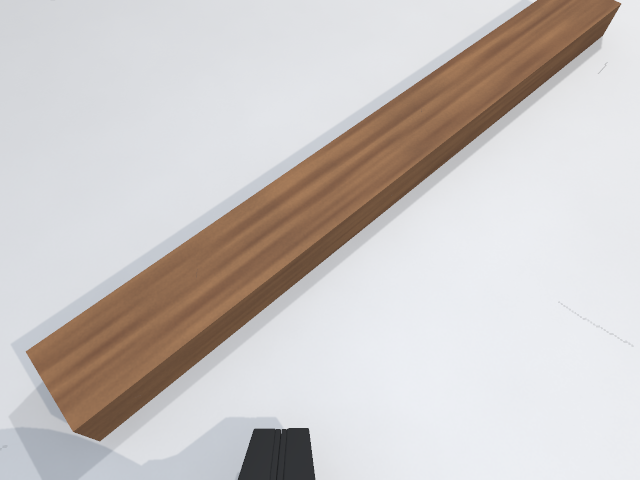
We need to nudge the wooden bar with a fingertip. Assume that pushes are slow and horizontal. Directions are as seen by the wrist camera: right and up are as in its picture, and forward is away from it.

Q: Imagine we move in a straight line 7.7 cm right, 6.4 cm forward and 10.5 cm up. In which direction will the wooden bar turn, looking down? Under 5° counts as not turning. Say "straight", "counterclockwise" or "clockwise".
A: straight
